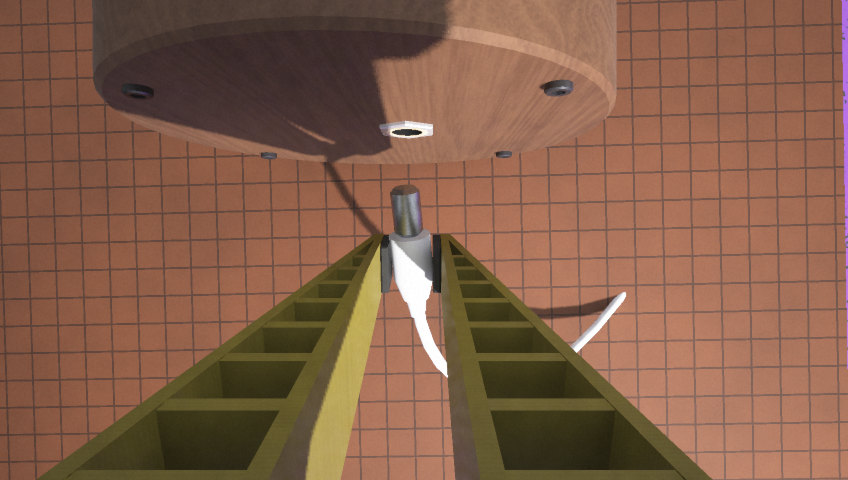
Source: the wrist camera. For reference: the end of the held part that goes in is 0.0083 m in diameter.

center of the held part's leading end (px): (404, 187)
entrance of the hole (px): (407, 132)
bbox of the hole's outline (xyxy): [391, 128, 422, 135]
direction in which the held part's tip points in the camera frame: [-0.09, -0.93, -0.35]
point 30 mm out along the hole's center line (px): (407, 233)
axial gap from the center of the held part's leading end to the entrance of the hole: 17.1 mm
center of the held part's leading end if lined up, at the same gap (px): (407, 190)
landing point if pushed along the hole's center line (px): (404, 125)

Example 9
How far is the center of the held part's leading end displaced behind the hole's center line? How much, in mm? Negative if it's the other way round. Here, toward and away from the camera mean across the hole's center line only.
-8.9

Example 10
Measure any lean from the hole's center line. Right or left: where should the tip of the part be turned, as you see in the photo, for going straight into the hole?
right

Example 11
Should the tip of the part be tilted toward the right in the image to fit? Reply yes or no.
yes

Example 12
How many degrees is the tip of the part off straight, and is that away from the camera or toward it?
20°, toward the camera

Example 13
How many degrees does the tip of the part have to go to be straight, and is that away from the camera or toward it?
20°, away from the camera
